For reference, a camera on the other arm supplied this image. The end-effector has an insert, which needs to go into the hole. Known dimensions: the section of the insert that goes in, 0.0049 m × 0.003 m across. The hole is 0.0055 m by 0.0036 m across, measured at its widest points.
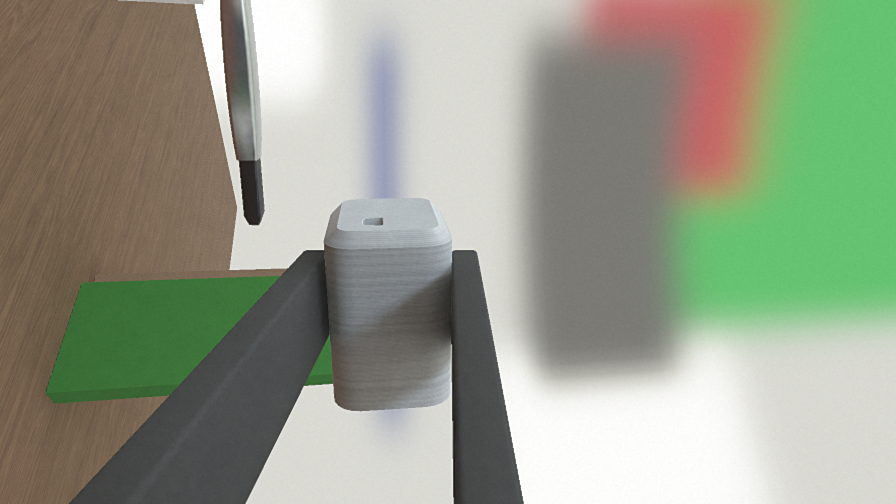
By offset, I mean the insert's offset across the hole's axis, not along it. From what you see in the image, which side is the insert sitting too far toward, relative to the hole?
The left

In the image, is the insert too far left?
Yes

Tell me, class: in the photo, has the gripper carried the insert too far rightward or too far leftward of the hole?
It has carried it too far leftward.
